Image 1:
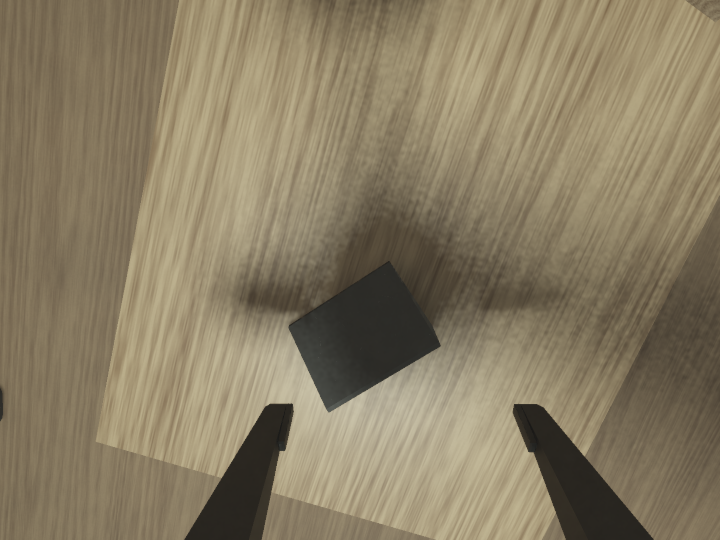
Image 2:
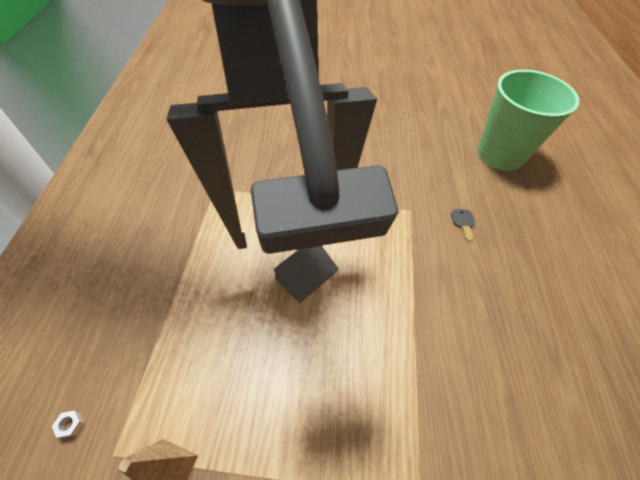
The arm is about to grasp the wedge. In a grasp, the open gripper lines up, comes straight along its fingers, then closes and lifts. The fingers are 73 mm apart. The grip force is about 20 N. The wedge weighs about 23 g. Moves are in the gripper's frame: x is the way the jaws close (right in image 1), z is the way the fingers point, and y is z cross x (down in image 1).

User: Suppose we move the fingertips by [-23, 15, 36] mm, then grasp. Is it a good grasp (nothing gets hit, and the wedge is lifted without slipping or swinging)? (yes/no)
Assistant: no

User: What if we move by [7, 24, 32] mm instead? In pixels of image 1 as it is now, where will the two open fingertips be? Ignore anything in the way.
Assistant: [326, 391] and [495, 391]

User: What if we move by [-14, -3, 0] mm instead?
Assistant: [249, 399] and [469, 400]

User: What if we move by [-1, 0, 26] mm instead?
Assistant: [302, 356] and [489, 356]
